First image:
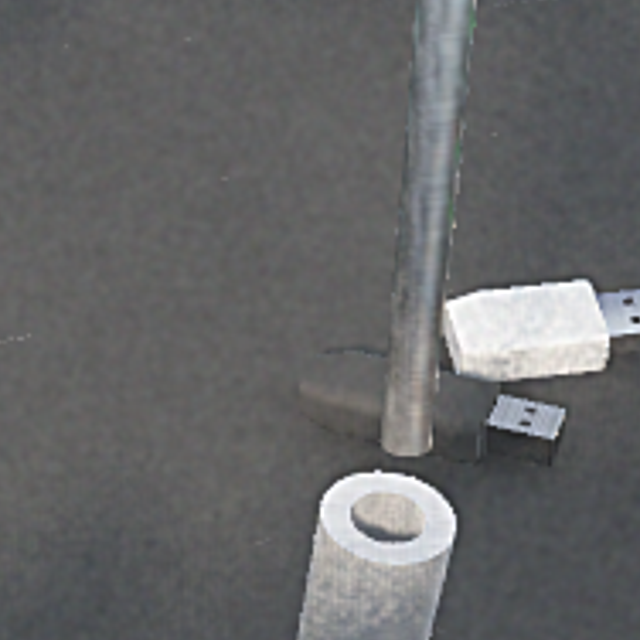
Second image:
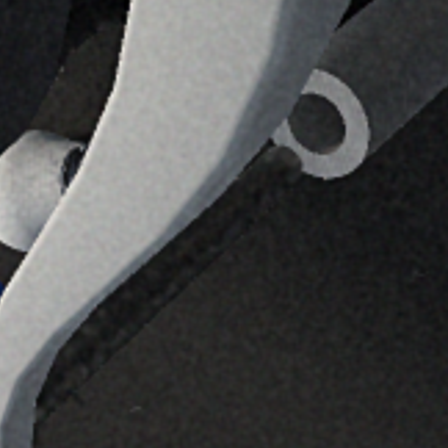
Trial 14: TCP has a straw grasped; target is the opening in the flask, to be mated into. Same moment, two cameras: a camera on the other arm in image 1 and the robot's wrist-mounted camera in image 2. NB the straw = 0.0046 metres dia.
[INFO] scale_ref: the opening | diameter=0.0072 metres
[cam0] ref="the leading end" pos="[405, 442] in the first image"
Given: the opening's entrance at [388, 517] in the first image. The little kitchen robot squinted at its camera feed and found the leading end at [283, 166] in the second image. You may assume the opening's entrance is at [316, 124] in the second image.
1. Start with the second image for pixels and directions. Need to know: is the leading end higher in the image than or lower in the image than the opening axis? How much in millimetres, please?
lower, 1.1 mm
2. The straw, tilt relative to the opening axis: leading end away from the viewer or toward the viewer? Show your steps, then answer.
If it were straight, the straw would be seen about 45° from end-on
It's seen about 37° from end-on
Its back end leans 45 - 37 = 8° toward the viewer, so its leading end points away from the viewer
Answer: away
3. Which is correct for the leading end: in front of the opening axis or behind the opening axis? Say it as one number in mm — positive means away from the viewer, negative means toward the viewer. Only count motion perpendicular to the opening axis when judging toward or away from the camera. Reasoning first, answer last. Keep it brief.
The second image: leading end at [283, 166], opening at [316, 124]
The first image: leading end at [405, 442], opening at [388, 517]
Let g be the gap along the axis, d the offset away from the second image's camera, and s the offset downward in the second image
s ≈ 1.1 mm
In the second image it looks 5.1 mm out along the axis: 0.68 g + 0.73 d = 5.1
In the first image it looks 6.9 mm out along the axis: 0.76 g - 0.38 d + 0.53 s = 6.9
Solving: g = 8.1 mm, d = -0.5 mm
Answer: -0.5
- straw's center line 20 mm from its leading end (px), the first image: [424, 241]
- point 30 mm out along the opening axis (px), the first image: [445, 244]
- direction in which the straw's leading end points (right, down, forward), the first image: [0.00, 0.74, 0.68]
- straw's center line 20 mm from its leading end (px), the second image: [186, 255]
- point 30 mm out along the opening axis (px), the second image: [147, 269]
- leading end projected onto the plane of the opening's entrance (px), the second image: [325, 129]
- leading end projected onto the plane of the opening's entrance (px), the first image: [391, 509]
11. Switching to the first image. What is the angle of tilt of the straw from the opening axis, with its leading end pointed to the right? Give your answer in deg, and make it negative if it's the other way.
6
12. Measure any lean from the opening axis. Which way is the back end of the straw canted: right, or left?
It's canted left.
